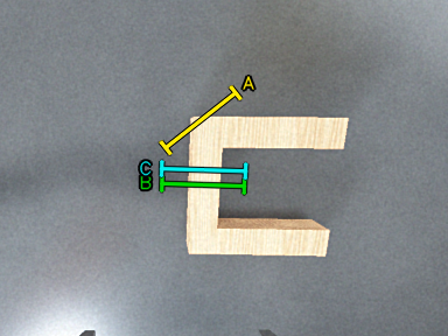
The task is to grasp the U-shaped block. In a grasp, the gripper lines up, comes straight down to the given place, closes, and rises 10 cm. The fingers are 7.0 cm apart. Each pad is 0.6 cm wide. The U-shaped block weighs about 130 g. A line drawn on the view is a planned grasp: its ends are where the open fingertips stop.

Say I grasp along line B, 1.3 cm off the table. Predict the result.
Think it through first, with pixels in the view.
Open fingertips: (162, 183) and (244, 186)
Way in: clear.
The fingers overlap it by 2.0 cm from their tips.
Width at the pads: 2.1 cm
Once gripped, the pads press on it head-on.
Weight: about 130 g
Center of mass: (245, 186), 3.7 cm horizontally from the middle of where it's gripped
The pads can hold that.
Answer: It's held firmly, and lifts cleanly.
